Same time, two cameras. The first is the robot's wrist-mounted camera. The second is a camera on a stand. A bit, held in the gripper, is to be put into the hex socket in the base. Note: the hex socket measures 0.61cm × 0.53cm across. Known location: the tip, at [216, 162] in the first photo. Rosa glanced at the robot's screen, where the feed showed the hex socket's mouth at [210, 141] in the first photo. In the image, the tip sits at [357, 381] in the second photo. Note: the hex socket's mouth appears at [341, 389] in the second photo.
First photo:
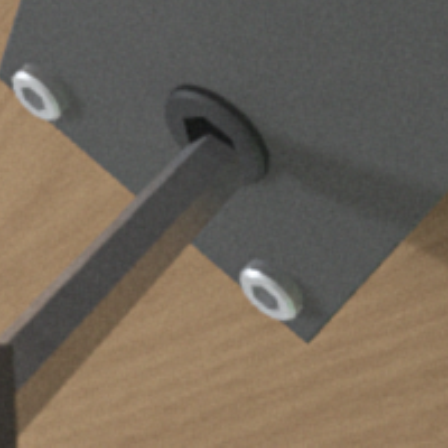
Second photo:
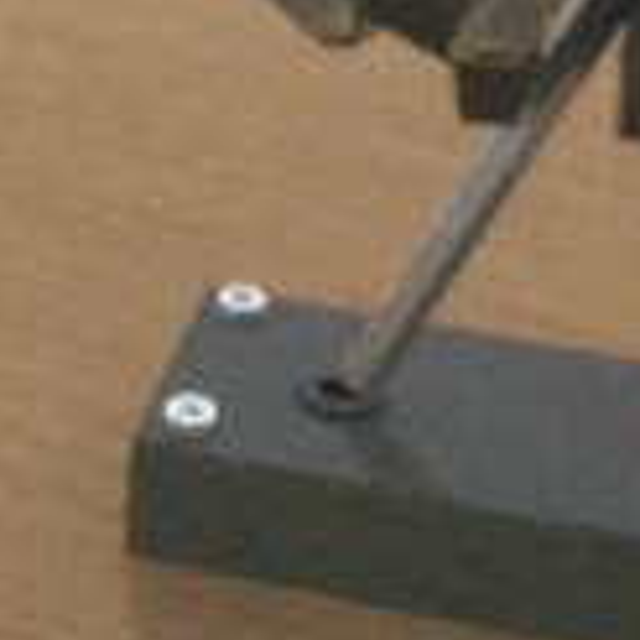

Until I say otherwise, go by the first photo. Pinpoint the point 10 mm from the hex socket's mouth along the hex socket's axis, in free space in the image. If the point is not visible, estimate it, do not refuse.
[141, 219]

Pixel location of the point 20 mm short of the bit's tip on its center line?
[104, 282]

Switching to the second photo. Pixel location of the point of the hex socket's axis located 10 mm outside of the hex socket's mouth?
[348, 311]

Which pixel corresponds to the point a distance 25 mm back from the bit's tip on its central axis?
[466, 214]

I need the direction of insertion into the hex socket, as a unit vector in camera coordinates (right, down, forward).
[-0.02, 0.92, 0.39]

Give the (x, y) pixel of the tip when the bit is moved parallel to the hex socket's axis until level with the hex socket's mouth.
[355, 399]

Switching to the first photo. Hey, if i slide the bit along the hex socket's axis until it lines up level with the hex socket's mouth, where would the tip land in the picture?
[232, 144]

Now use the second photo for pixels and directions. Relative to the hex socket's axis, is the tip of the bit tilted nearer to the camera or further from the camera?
Further

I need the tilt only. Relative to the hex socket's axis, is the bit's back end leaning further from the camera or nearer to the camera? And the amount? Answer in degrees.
3° nearer

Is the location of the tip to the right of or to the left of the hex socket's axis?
Right

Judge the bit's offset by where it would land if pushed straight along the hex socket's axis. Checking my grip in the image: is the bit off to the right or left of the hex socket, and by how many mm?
Right, 1.7 mm

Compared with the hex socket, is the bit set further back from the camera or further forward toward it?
Further forward

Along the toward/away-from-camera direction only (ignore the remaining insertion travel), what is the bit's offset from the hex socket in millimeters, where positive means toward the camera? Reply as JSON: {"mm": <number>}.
{"mm": 1.9}

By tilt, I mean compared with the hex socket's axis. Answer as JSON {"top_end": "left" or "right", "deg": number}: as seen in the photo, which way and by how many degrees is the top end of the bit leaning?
{"top_end": "right", "deg": 23}

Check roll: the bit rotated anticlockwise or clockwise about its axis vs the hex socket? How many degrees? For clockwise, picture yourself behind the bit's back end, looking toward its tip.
9° anticlockwise

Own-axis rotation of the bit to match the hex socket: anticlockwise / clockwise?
Clockwise

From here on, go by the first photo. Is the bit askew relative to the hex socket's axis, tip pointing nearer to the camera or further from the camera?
Further

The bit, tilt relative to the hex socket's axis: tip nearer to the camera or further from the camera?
Further
